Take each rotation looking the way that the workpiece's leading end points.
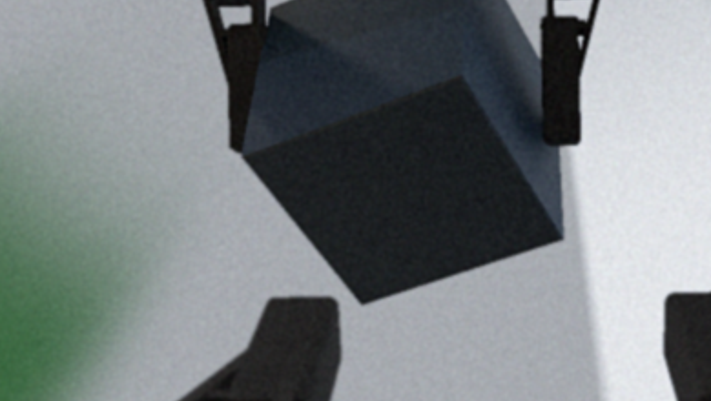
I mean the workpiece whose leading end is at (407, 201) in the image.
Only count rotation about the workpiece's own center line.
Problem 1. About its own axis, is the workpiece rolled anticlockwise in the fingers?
no
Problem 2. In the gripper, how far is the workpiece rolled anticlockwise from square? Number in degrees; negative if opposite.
-23
